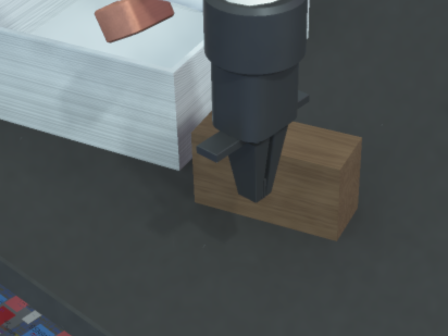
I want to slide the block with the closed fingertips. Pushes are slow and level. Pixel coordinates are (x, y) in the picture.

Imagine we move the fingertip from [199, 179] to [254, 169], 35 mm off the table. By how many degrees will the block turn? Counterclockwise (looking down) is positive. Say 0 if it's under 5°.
-15
